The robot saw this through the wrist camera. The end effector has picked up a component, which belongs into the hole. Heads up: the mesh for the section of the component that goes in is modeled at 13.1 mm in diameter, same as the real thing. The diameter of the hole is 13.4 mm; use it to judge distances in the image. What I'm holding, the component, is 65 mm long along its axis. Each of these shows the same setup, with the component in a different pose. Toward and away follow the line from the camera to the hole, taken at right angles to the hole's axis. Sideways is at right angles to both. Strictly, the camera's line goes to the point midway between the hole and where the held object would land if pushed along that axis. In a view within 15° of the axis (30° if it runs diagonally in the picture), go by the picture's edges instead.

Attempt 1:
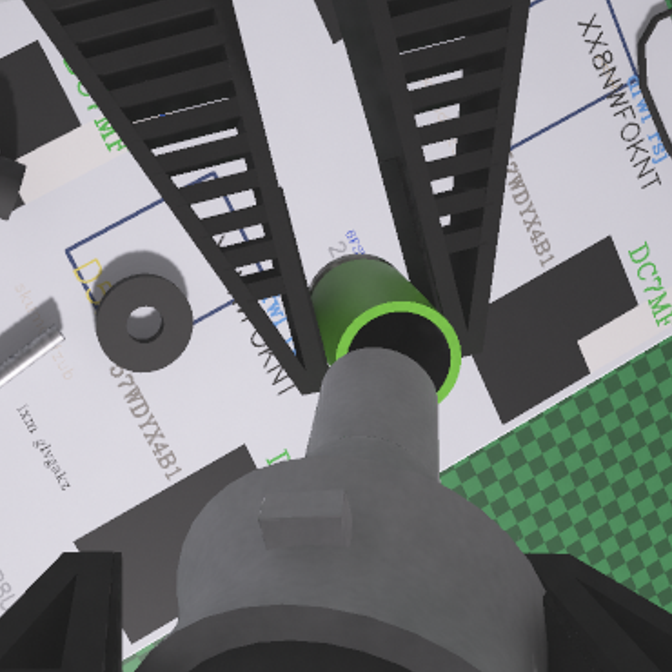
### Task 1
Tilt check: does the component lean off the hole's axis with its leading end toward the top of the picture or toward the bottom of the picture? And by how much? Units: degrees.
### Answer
up, 5 deg

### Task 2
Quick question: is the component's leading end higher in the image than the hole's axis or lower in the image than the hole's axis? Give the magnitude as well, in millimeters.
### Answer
0.0 mm
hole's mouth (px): [398, 361]

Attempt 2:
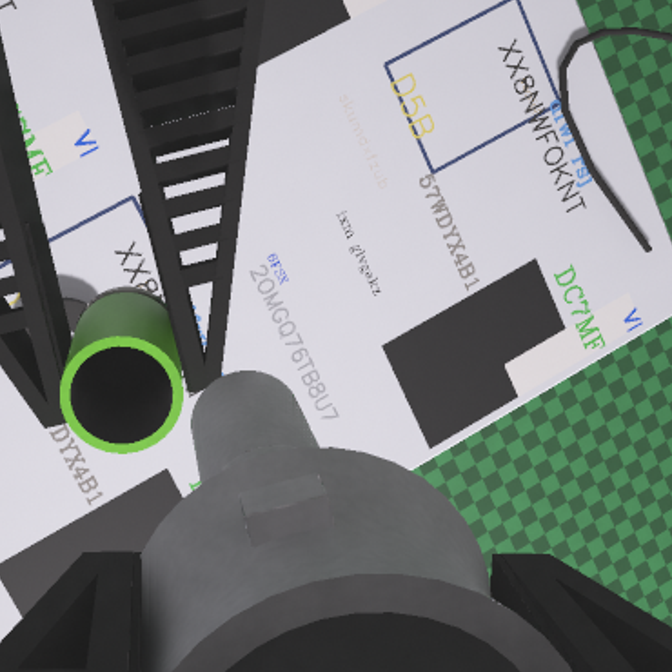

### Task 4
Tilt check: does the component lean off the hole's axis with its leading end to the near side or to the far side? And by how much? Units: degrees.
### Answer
0 deg
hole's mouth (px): [121, 395]

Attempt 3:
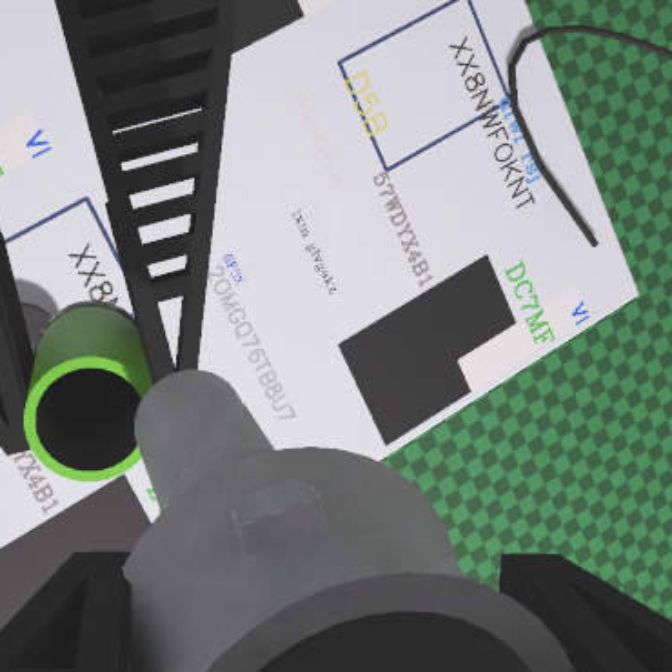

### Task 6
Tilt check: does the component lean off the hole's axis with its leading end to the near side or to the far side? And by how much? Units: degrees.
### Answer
near side, 1 deg

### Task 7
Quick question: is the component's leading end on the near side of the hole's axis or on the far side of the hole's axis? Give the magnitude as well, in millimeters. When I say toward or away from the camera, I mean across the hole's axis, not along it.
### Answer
near side, 0.3 mm
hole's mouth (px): [90, 420]

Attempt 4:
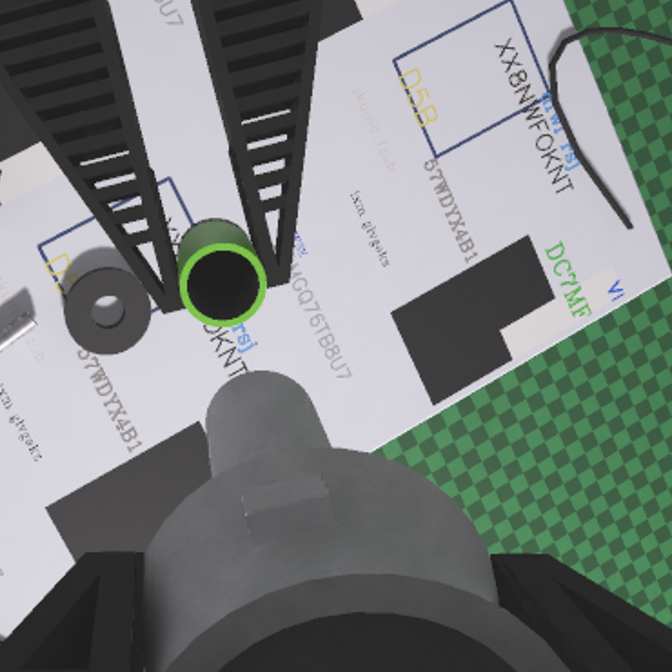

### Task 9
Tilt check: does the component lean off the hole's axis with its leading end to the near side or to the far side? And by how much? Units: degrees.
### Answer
0 deg

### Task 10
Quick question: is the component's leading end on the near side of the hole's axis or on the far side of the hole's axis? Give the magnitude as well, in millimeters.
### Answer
0.0 mm
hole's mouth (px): [223, 285]

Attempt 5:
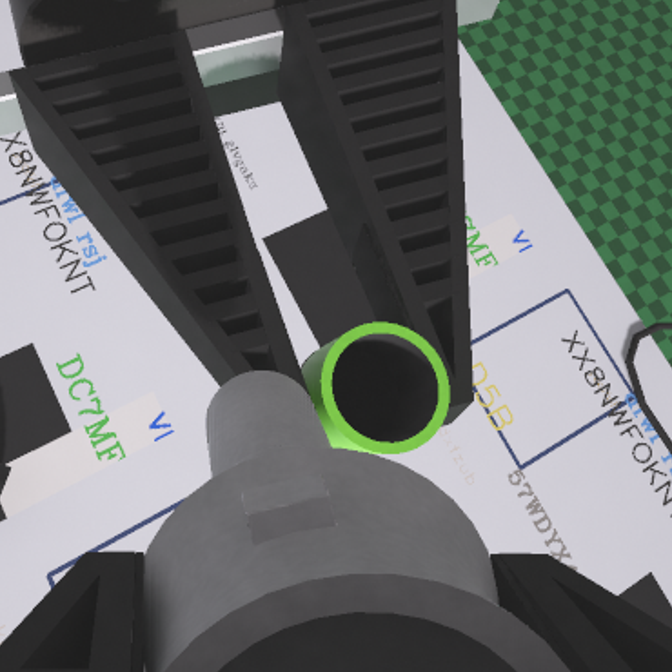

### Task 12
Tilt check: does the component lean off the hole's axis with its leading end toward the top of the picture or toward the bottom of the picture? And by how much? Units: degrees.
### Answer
up, 27 deg

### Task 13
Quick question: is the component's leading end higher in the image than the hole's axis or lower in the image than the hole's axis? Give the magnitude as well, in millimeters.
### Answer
lower, 3.3 mm
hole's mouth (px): [385, 386]

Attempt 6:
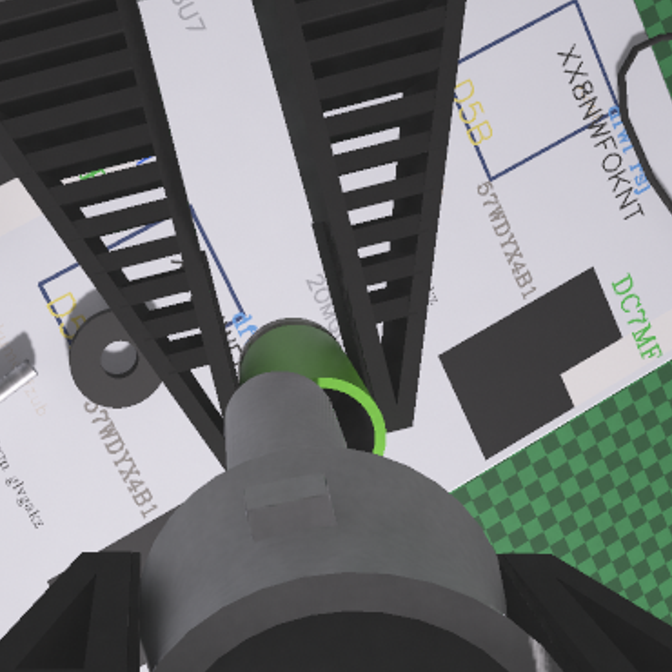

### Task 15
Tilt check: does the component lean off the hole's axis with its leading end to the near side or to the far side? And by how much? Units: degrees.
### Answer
far side, 1 deg

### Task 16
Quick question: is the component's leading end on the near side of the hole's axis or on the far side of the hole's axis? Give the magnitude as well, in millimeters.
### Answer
near side, 5.1 mm
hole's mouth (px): [320, 439]

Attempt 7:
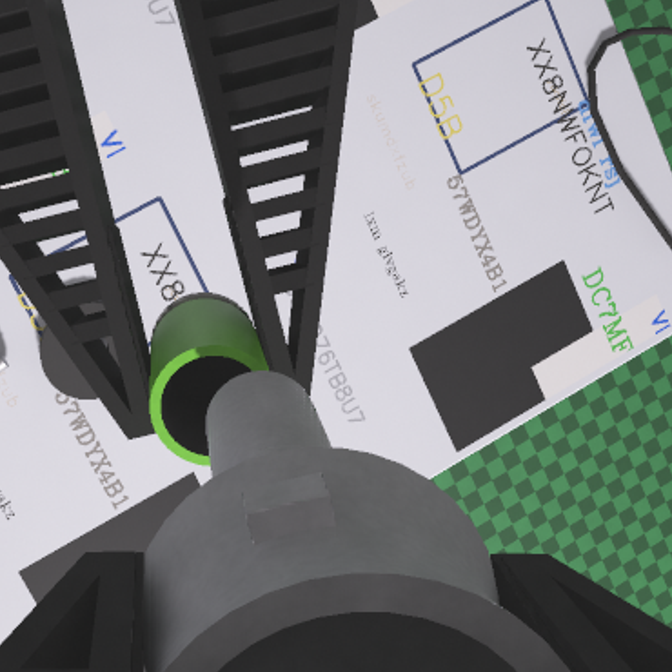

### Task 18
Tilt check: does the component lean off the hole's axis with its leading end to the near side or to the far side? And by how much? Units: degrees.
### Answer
0 deg
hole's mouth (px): [213, 406]

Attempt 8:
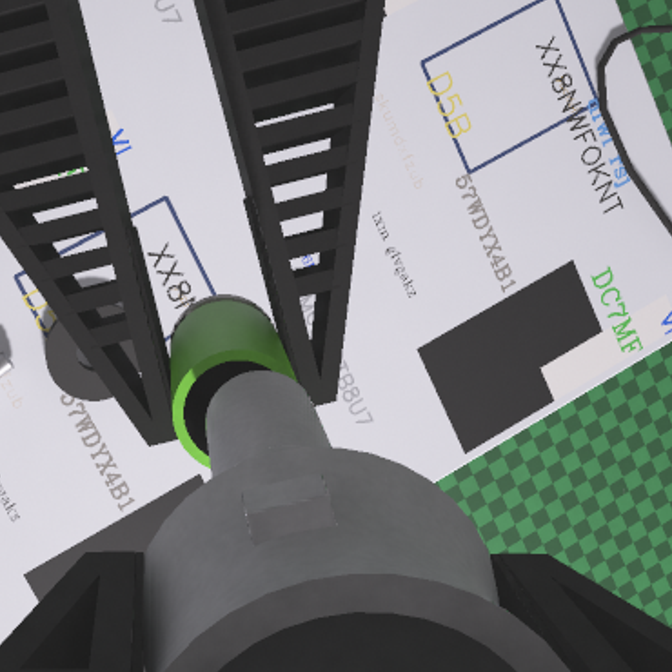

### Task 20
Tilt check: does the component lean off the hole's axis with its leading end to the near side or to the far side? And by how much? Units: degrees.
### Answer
0 deg

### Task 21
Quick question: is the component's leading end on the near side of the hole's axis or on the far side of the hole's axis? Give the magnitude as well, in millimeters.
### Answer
far side, 0.6 mm
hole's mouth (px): [238, 412]
